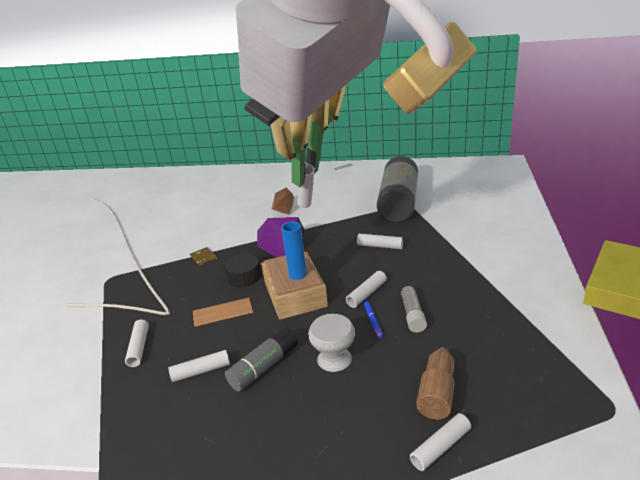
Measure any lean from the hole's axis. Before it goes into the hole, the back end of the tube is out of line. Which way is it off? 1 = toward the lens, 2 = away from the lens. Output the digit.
1

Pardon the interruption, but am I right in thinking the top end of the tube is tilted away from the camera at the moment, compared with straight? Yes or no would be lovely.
No

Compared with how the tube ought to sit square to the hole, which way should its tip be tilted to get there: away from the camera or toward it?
Toward it

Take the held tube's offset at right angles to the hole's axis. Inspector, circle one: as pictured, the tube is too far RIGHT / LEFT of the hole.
Right

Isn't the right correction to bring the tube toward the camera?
Yes

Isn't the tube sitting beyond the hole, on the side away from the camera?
Yes

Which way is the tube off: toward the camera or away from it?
Away from the camera, 20.9 mm.

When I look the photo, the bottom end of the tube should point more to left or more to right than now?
right

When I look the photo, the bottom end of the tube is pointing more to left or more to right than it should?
left
